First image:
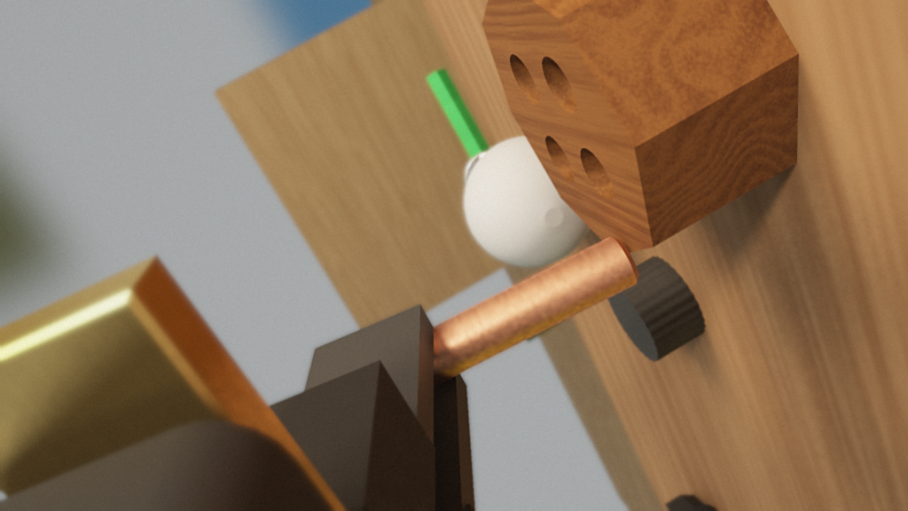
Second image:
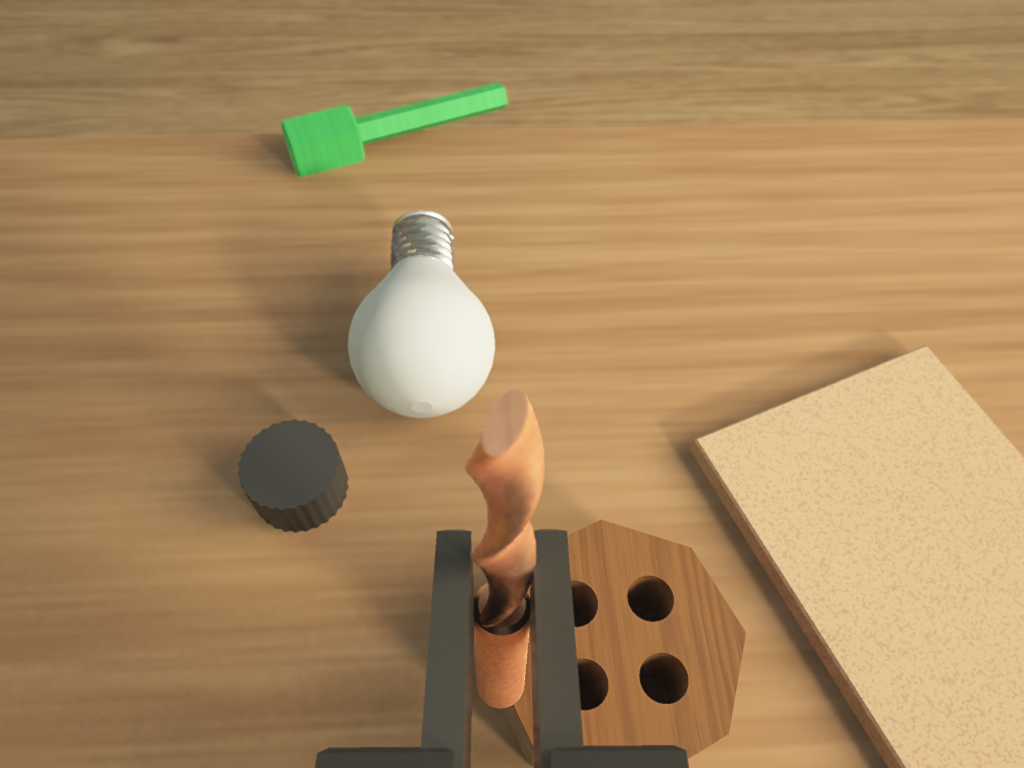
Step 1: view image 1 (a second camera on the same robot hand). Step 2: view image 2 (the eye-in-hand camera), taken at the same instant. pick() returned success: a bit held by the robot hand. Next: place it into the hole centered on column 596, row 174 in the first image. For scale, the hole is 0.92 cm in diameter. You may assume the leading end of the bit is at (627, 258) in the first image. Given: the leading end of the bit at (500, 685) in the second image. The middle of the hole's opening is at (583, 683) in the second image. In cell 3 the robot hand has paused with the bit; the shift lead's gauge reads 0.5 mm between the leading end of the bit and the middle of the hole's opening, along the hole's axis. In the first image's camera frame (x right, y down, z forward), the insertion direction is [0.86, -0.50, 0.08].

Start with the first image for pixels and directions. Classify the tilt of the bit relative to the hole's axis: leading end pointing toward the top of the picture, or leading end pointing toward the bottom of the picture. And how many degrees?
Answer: Down, 3.1°
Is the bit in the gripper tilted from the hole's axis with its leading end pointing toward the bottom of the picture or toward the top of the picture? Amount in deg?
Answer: Down, 3.1°
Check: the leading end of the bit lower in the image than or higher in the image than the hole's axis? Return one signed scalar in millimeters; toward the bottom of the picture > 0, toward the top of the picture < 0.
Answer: +13.7
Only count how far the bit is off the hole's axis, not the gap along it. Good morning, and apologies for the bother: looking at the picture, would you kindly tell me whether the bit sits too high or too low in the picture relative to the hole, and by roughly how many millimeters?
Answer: Too low, by 13.7 mm
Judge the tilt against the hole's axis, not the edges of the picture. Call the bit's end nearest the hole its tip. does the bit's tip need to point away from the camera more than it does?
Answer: yes
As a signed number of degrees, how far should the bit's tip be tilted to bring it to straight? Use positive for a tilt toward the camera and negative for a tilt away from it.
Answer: -5.0°
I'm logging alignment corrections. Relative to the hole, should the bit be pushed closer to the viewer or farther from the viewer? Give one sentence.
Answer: It should be pushed closer to the viewer.
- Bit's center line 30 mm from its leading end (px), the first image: (462, 342)
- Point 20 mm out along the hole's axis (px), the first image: (484, 239)
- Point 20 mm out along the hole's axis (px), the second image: (594, 658)
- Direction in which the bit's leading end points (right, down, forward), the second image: [-0.02, 0.61, 0.79]
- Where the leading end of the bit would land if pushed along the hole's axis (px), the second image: (500, 685)
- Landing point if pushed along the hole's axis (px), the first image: (630, 256)
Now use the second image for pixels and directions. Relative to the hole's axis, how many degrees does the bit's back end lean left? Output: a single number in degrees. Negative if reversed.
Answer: -0.3
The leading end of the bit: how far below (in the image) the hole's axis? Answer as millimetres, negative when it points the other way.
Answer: +0.4
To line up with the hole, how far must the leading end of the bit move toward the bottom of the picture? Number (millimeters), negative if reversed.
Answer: -0.4
